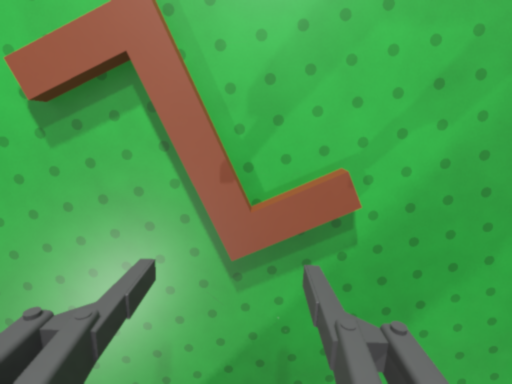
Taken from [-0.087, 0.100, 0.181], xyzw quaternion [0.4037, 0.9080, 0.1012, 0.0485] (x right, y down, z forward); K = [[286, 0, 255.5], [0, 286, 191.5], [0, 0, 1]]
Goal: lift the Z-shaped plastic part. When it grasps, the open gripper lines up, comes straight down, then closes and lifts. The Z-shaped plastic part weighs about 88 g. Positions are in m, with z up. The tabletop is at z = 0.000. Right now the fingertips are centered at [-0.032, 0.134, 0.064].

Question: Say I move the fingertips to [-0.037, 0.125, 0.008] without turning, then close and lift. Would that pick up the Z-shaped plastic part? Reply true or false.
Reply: false

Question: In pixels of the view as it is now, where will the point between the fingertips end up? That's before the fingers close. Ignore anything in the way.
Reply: [233, 213]

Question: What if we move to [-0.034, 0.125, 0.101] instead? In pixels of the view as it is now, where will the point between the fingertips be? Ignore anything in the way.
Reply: [202, 310]

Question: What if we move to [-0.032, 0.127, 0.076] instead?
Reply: [213, 275]

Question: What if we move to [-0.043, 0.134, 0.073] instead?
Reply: [245, 264]

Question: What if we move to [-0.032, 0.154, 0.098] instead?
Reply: [264, 357]
